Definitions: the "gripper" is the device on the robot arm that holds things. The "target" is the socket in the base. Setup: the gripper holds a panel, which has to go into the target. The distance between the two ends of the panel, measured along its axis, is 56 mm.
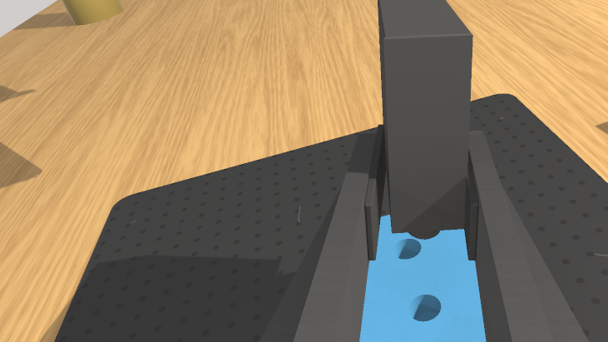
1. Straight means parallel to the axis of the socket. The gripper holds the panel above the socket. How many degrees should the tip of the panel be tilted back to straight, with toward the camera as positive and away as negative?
-4.4°

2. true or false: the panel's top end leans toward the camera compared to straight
false

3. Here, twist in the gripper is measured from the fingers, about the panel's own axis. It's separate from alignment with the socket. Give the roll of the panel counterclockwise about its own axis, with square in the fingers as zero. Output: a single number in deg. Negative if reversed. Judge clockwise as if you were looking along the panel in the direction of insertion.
5.8

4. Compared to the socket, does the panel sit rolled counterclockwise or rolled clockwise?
clockwise

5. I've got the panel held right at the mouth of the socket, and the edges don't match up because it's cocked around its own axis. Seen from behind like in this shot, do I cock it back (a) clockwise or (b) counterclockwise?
b

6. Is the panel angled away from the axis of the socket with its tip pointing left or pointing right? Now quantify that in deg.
left, 9.0°

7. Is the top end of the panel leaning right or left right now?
Right

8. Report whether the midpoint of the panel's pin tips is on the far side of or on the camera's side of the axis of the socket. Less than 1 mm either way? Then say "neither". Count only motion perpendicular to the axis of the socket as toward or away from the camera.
far side

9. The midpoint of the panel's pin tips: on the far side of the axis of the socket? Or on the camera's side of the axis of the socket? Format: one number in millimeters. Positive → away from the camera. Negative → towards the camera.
6.0
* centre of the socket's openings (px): [415, 276]
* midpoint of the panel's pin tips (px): [419, 204]
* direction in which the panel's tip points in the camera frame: [0.03, 0.89, 0.45]
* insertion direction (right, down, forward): [0.18, 0.83, 0.52]
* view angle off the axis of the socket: 43.6°
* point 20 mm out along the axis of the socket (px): [404, 227]
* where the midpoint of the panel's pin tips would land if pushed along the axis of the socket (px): [429, 258]
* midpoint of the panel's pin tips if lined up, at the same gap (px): [403, 222]
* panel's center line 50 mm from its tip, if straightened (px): [387, 44]
